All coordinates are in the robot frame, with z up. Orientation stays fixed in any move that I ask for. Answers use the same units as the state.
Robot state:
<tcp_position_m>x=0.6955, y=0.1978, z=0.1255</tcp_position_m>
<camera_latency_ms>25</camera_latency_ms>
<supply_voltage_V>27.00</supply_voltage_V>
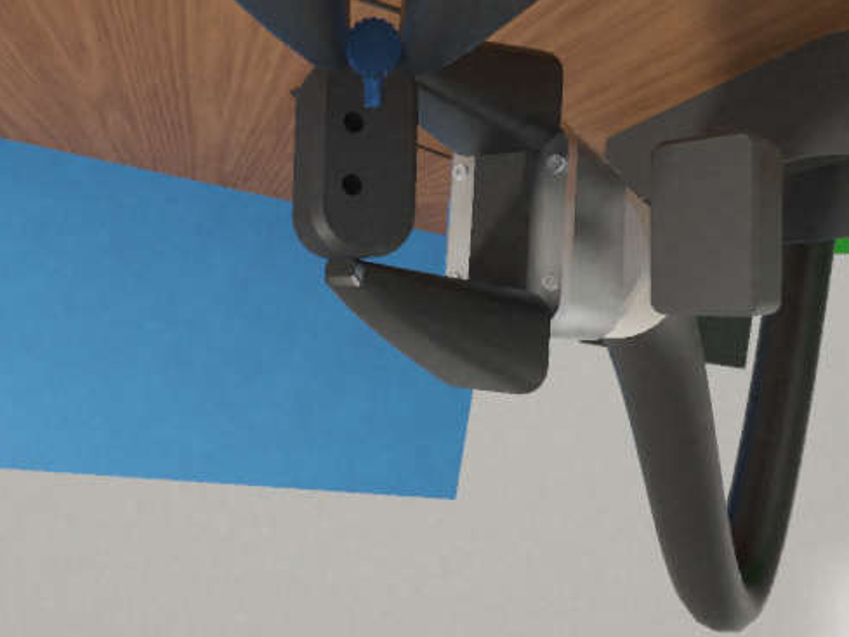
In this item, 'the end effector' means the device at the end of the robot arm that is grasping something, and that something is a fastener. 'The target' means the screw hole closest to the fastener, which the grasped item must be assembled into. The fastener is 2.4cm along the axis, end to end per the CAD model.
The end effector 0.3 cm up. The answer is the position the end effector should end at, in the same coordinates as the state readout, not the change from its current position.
x=0.6955, y=0.1978, z=0.1285
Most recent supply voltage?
27.00 V
